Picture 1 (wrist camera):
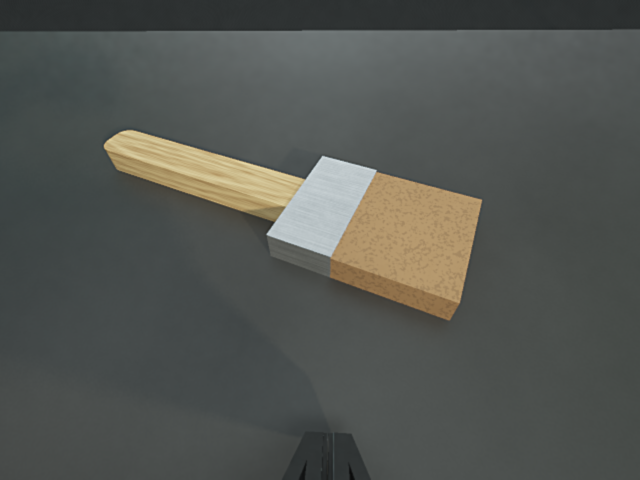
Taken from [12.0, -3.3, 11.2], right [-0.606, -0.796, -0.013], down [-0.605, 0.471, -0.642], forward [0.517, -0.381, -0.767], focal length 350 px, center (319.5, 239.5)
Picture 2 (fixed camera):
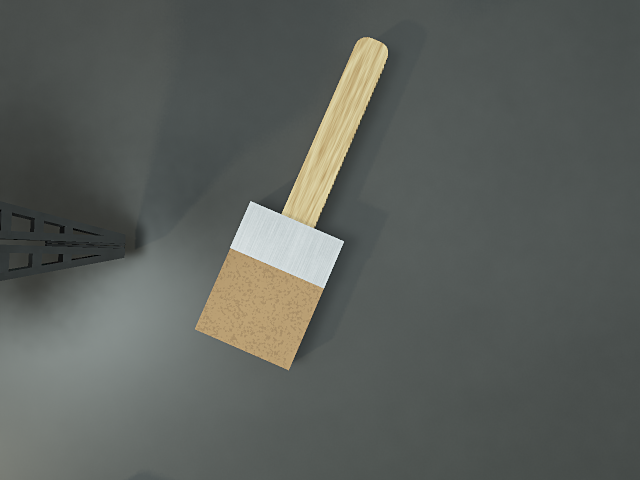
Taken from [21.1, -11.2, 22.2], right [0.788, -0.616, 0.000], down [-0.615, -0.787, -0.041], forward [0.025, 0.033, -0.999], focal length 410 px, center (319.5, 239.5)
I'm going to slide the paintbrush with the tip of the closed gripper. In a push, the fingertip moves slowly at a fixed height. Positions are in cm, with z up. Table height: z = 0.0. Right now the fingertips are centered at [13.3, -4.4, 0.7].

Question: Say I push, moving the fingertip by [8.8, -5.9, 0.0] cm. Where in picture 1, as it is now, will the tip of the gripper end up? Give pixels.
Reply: [310, 181]

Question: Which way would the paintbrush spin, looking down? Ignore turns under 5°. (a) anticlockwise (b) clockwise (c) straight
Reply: a
